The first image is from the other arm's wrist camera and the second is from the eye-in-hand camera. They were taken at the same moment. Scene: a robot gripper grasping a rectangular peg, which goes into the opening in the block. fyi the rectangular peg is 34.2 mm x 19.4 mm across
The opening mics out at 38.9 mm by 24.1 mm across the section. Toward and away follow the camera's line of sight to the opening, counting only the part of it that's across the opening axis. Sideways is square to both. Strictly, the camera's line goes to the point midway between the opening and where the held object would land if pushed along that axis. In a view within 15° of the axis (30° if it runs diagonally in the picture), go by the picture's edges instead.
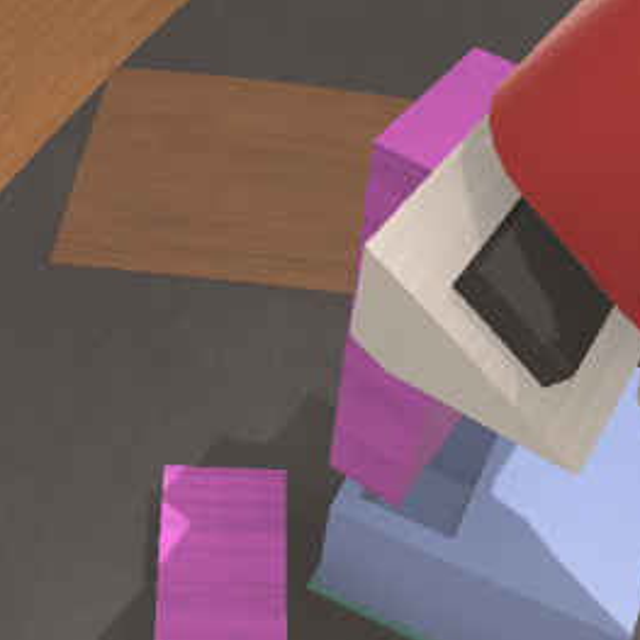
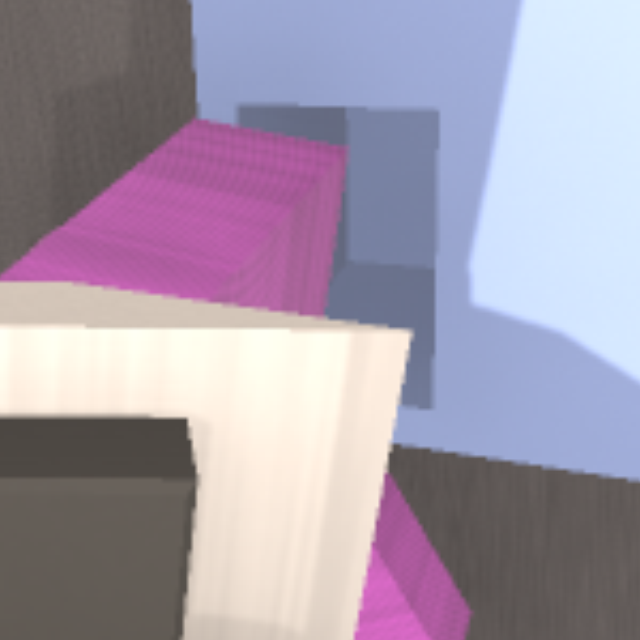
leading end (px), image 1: [400, 436]
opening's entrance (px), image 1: [436, 453]
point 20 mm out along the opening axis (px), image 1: [452, 411]
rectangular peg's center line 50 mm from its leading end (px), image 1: [434, 307]
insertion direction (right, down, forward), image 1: [-0.01, 0.55, 0.83]
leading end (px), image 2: [255, 260]
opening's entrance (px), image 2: [336, 259]
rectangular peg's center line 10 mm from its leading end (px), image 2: [226, 292]
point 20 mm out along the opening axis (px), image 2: [281, 329]
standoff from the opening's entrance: 1.4 mm
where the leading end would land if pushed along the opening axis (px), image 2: [259, 256]
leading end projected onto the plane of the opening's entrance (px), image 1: [399, 438]
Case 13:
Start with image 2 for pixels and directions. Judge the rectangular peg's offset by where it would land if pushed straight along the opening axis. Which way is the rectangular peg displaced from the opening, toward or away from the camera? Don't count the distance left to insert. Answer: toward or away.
away
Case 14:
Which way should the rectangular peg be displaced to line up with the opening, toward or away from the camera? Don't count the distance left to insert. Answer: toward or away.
toward
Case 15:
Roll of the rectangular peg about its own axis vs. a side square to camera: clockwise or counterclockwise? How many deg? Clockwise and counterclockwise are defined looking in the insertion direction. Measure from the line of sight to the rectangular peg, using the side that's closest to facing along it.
counterclockwise, 32°
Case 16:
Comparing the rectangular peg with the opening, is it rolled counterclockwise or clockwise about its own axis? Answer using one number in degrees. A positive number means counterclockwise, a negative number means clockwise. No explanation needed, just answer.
-9
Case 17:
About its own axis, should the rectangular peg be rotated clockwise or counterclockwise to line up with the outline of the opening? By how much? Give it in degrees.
counterclockwise, 9°
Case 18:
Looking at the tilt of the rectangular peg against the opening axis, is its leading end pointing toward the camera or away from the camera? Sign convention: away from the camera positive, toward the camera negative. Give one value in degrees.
0
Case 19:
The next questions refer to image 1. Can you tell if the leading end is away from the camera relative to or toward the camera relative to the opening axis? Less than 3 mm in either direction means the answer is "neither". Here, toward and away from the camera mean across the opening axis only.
neither
